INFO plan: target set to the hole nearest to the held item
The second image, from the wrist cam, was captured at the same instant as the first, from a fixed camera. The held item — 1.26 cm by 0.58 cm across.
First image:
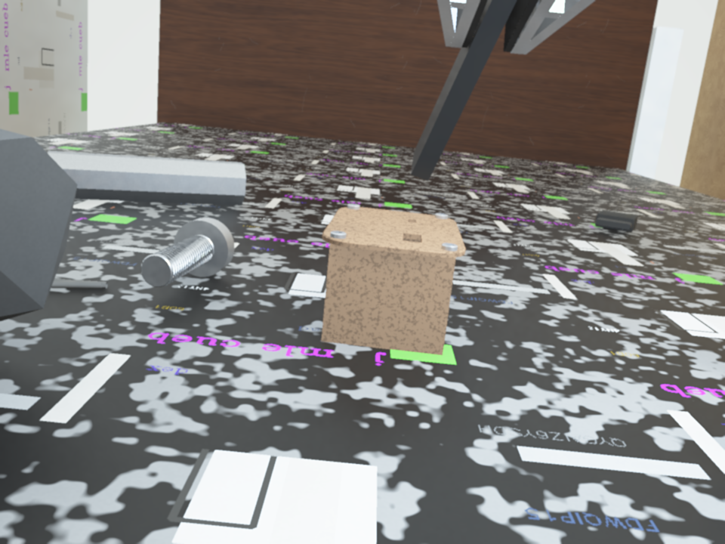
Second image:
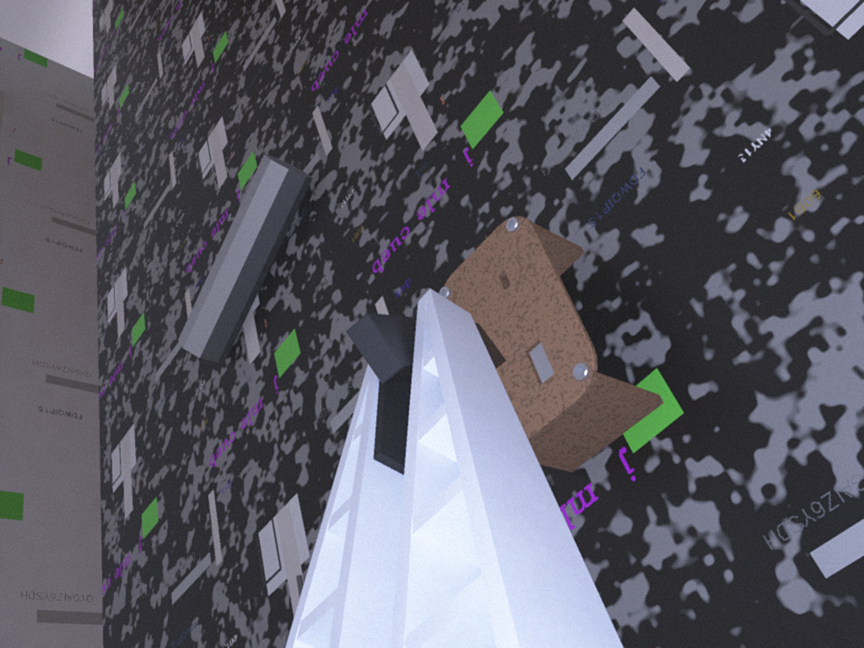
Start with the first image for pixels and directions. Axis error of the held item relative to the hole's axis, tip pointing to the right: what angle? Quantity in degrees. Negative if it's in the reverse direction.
-16
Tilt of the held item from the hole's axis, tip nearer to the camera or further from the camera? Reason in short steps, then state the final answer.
If it were straight, the held item would be seen about 85° from end-on
It's seen about 57° from end-on
Its tail end leans 85 - 57 = 28° nearer to the camera, so its tip points further from the camera
Answer: Further
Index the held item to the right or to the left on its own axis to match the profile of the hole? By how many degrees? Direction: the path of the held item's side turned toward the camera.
3° left
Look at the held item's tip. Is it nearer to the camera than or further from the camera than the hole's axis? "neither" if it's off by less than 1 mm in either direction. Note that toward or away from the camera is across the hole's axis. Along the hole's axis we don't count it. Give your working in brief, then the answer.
The first image: tip at x=420, y=167, hole at x=412, y=237
The second image: tip at x=484, y=348, hole at x=539, y=362
Let g be the gap along the axis, d the offset away from the first image's camera, and s the offset to the right in the first image
s ≈ -0.1 mm
In the first image it looks 22.2 mm out along the axis: 0.98 g + 0.19 d = 22.2
In the second image it looks 1.4 mm across the axis (down is positive): -0.64 d - 0.77 s = 1.4
Solving: g = 23.1 mm, d = -2.1 mm
Answer: Nearer
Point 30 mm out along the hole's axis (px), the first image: x=423, y=144
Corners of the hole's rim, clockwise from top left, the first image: x=403, y=233, x=421, y=235, x=421, y=242, x=402, y=240
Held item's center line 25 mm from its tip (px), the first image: x=451, y=100
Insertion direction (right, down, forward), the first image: [-0.10, 0.97, 0.24]
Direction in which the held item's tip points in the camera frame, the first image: [-0.31, 0.67, 0.67]
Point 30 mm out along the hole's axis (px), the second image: x=464, y=335
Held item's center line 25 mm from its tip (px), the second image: x=454, y=348
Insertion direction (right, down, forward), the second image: [0.75, 0.26, 0.61]
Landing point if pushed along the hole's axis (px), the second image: x=541, y=368
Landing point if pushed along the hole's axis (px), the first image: x=412, y=238
